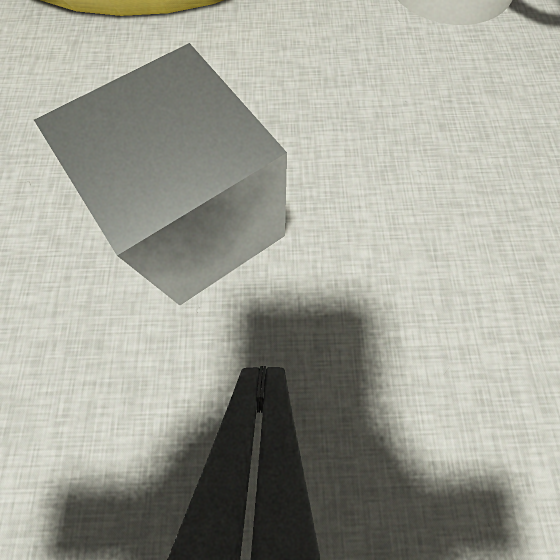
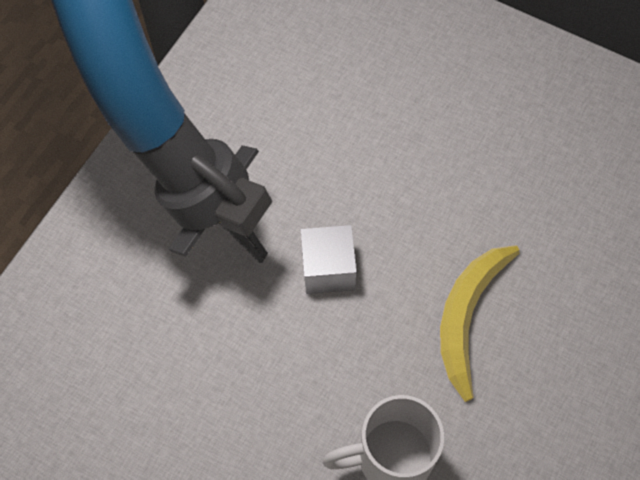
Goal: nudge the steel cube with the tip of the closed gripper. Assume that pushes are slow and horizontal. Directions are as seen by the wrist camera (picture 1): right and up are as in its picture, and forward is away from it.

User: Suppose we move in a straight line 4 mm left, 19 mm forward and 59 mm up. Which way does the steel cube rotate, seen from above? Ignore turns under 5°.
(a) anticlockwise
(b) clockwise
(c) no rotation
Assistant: a
